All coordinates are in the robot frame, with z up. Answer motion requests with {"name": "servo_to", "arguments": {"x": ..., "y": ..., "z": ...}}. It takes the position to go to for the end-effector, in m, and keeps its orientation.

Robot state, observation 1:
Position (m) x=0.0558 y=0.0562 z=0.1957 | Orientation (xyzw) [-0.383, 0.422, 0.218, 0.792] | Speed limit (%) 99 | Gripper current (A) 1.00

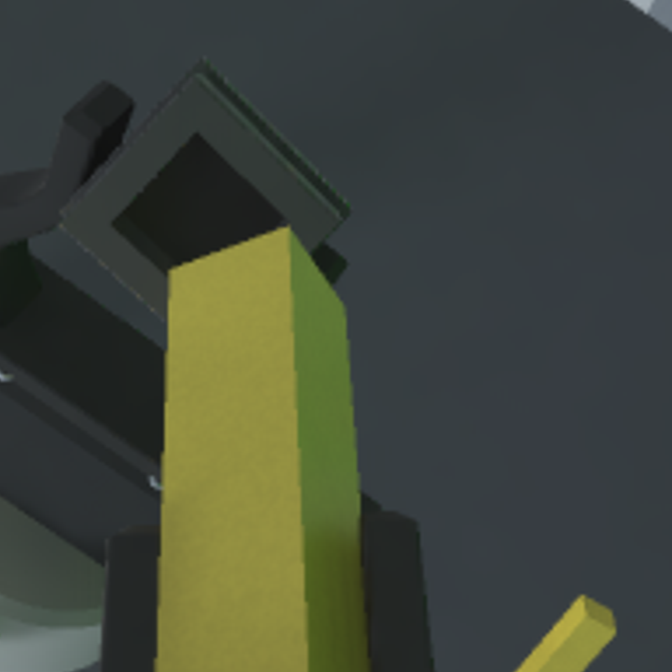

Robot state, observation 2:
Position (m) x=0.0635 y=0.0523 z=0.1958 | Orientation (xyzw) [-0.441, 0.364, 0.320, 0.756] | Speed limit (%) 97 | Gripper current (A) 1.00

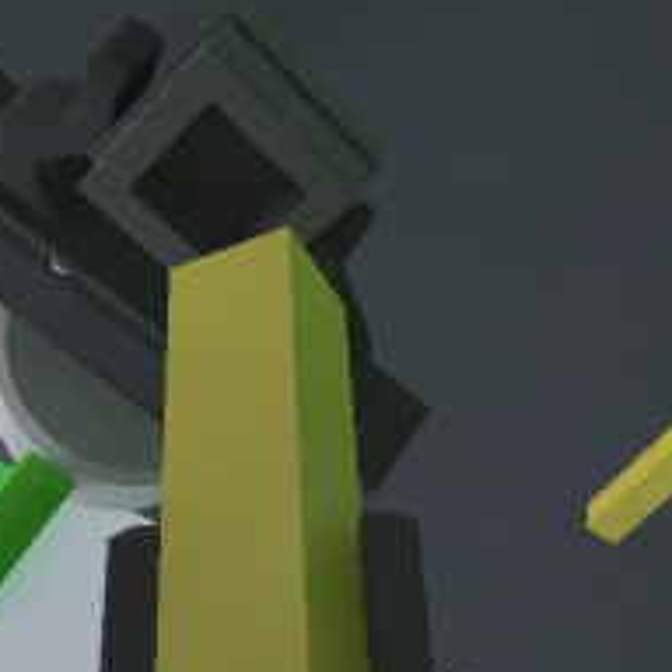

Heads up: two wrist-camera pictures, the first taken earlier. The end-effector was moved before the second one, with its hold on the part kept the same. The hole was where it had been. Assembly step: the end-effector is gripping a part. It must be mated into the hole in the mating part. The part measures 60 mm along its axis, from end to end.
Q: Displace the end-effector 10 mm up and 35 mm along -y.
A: {"name": "servo_to", "arguments": {"x": 0.0635, "y": 0.0173, "z": 0.2058}}

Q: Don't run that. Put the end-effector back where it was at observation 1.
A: {"name": "servo_to", "arguments": {"x": 0.0558, "y": 0.0562, "z": 0.1957}}

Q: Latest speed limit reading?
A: 97%
